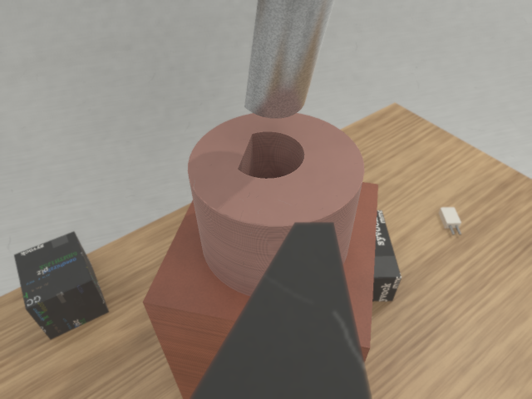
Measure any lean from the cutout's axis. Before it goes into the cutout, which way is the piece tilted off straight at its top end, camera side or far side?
Camera side

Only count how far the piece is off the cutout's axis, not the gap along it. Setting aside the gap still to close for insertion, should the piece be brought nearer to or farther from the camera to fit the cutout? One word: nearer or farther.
nearer

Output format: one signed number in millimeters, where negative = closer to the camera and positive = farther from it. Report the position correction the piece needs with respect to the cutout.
-4

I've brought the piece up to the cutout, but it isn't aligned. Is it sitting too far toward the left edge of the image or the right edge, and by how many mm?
The right edge, 1 mm

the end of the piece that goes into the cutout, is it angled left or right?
left

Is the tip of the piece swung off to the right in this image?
No.
